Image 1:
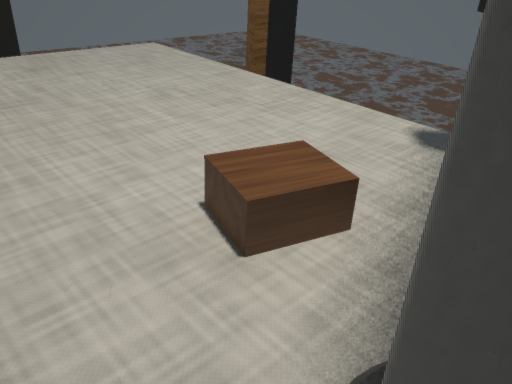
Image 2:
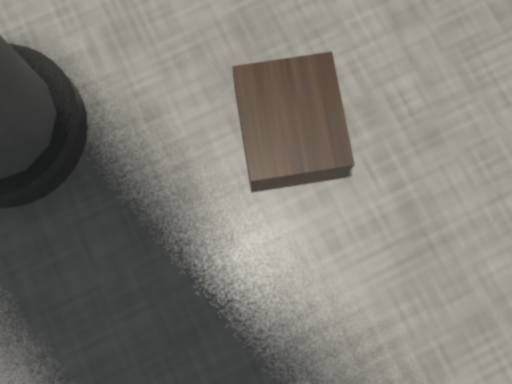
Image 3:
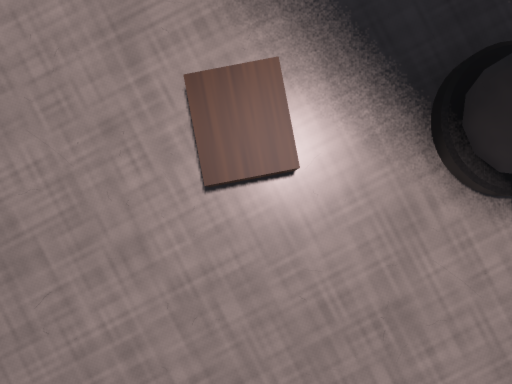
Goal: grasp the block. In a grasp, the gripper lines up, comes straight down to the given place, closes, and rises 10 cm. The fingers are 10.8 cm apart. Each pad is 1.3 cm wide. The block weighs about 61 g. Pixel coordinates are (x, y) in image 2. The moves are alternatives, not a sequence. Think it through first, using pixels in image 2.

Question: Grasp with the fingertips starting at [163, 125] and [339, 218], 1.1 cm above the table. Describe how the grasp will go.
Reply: Way in: clear.
The fingers overlap it by 2.0 cm from their tips.
They meet a corner or a slope.
That's too steep for friction to hold.
Answer: It slips out as the fingers close.

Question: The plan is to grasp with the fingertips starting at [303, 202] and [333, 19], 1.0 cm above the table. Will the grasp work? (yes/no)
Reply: Way in: clear.
The fingers overlap it by 2.1 cm from their tips.
Width at the pads: 6.8 cm
Once gripped, the pads press on it about 10° from head-on.
Weight: about 61 g
Center of mass: [290, 124], 1.6 cm horizontally from the middle of where it's gripped
The pads can hold that.
Answer: yes

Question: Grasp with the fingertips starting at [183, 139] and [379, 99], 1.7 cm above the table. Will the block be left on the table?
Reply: Way in: clear.
The fingers overlap it by 1.3 cm from their tips.
Width at the pads: 5.3 cm
Once gripped, the pads press on it head-on.
Weight: about 61 g
Center of mass: [290, 124], 0.3 cm horizontally from the middle of where it's gripped
The pads can hold that.
Answer: No.

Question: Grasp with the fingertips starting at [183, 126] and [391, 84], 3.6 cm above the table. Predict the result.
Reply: Way in: clear.
Between the pads: nothing. They close 0.6 cm short of it.
Answer: The fingers miss it, and close on air.

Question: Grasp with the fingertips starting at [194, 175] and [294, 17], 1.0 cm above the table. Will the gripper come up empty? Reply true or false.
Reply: Way in: clear.
The fingers overlap it by 2.1 cm from their tips.
They meet a corner or a slope.
That's too steep for friction to hold.
Answer: true
